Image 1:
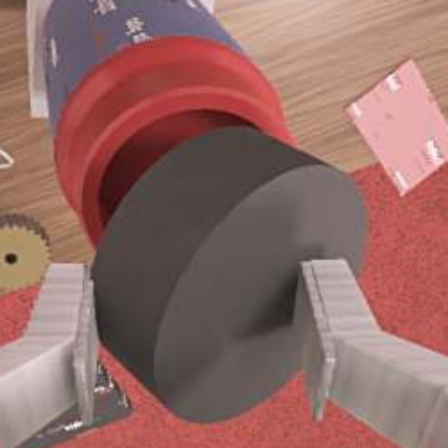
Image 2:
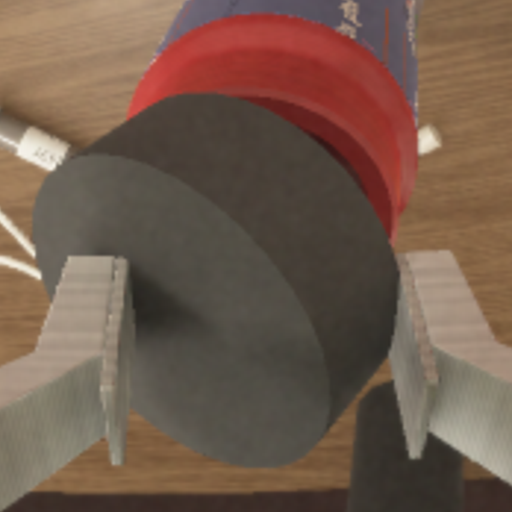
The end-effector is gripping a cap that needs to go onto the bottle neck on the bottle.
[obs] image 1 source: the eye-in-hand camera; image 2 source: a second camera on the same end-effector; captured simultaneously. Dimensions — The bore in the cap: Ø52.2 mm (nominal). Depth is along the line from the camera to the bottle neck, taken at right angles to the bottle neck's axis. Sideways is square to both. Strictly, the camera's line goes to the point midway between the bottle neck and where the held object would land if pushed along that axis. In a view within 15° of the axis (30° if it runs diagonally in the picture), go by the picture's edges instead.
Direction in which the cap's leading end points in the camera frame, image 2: [0.59, -0.45, 0.67]
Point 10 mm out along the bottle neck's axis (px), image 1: (204, 221)
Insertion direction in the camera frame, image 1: [-0.20, -0.50, 0.84]
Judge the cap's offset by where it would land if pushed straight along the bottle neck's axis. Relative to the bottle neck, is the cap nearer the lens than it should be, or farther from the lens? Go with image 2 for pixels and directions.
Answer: Nearer
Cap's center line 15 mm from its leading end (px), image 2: (189, 303)
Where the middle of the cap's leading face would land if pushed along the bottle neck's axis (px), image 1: (186, 214)
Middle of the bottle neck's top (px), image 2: (253, 217)
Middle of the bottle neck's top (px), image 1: (192, 195)
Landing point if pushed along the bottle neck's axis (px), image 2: (261, 197)
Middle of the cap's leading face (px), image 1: (202, 254)
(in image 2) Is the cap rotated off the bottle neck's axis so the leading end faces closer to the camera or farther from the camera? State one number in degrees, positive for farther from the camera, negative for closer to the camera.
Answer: -6.7
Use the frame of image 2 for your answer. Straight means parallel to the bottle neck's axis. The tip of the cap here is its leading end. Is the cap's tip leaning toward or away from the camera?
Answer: It's leaning toward the camera.
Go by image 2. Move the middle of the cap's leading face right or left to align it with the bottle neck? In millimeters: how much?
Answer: 0.5 mm left
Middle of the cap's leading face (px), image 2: (248, 250)
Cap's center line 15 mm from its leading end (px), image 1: (253, 289)
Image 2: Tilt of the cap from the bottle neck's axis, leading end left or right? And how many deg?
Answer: 25.4 deg right
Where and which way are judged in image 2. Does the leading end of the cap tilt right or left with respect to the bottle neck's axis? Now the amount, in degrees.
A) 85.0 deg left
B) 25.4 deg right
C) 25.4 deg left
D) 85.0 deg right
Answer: B
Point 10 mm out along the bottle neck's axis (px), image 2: (244, 253)
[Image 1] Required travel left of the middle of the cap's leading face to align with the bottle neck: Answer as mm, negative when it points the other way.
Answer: -2.9
